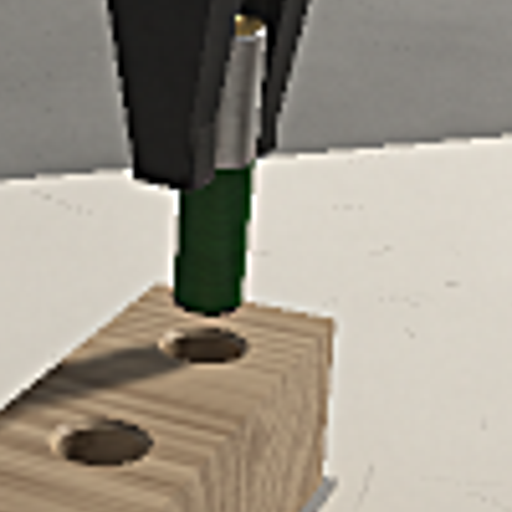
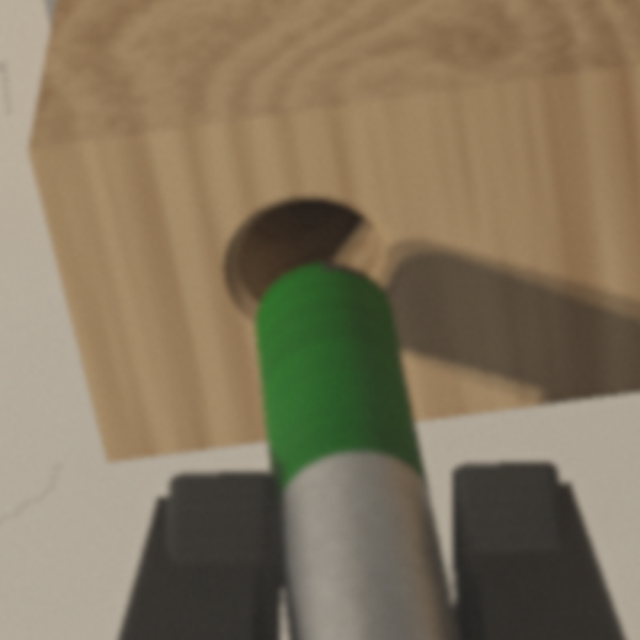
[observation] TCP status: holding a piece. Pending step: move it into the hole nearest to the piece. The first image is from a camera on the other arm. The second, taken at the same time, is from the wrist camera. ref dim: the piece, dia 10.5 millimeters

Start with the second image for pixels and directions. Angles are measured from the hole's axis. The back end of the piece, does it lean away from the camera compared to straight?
No

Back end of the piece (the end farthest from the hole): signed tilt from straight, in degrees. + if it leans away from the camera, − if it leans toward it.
-4.0°

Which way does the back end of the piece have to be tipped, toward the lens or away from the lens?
Away from the lens

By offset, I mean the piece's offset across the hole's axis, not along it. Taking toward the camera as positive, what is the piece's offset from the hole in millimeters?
0.7 mm

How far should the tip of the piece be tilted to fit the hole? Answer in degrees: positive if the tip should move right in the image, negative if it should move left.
+4.5°

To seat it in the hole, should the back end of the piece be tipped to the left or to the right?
left

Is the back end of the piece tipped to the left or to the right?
right

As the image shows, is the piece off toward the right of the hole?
Yes

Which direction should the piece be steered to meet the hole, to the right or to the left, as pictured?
It should be steered to the left.
